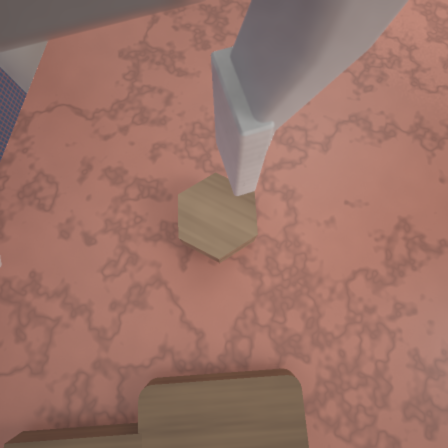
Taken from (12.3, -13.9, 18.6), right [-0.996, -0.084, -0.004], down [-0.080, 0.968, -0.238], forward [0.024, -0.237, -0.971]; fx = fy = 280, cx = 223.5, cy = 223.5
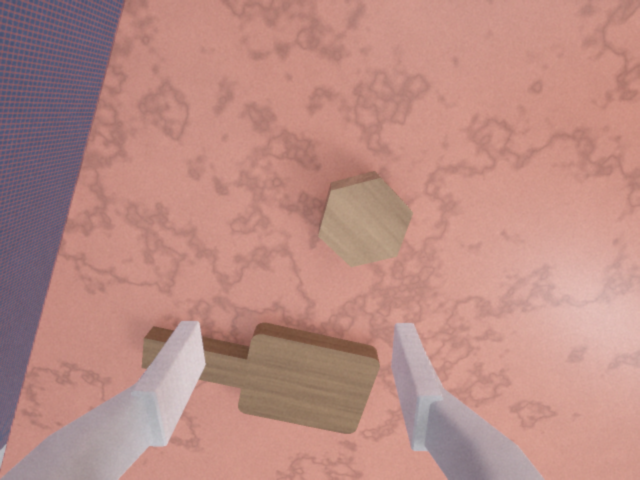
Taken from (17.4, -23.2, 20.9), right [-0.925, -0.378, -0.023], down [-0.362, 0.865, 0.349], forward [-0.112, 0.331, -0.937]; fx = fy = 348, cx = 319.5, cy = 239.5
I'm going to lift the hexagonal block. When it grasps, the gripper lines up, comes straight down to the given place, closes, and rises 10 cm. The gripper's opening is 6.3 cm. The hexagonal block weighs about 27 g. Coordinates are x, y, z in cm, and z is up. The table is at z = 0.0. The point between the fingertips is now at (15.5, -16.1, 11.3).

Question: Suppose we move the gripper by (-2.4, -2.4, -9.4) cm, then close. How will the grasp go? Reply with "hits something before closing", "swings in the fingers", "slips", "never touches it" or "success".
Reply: success

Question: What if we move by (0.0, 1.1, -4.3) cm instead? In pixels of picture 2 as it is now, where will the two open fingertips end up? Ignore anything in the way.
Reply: (228, 303) and (365, 304)

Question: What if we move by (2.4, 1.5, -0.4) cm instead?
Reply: (128, 346) and (308, 348)

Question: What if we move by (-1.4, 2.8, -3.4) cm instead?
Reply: (242, 353) and (380, 355)

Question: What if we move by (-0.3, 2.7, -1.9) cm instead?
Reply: (207, 366) and (361, 368)
